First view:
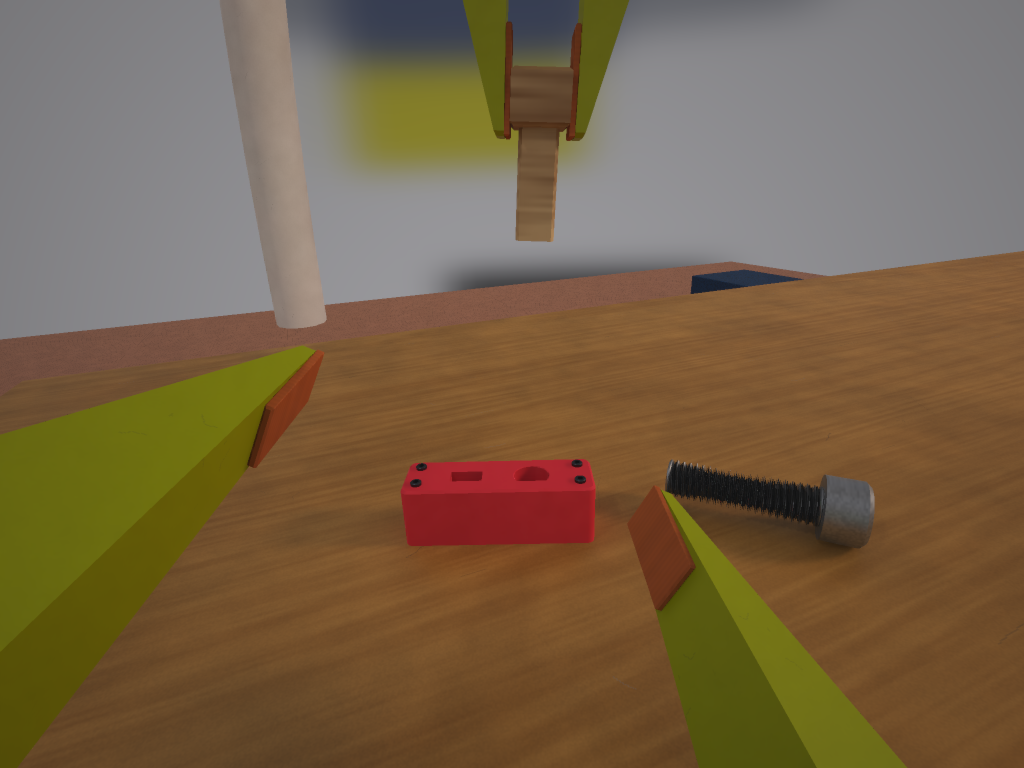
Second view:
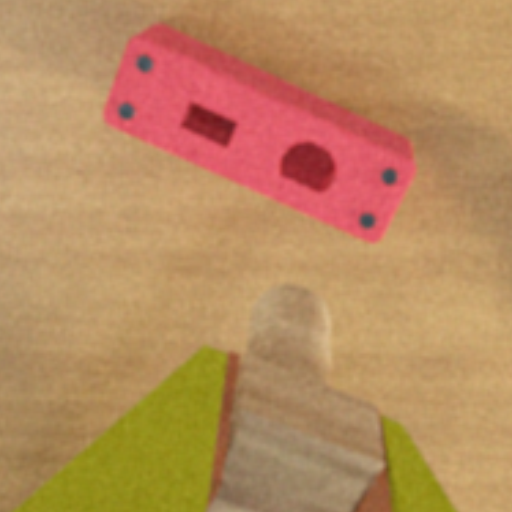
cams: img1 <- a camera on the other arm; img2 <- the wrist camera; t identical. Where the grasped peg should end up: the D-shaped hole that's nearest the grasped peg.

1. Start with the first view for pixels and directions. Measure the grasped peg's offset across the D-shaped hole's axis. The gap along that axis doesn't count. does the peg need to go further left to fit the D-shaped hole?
yes
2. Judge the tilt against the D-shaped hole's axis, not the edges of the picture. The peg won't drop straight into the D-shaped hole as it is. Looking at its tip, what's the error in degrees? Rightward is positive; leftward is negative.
-4°
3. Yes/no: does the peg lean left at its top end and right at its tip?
no
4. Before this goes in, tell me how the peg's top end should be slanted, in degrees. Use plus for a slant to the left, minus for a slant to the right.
+4°
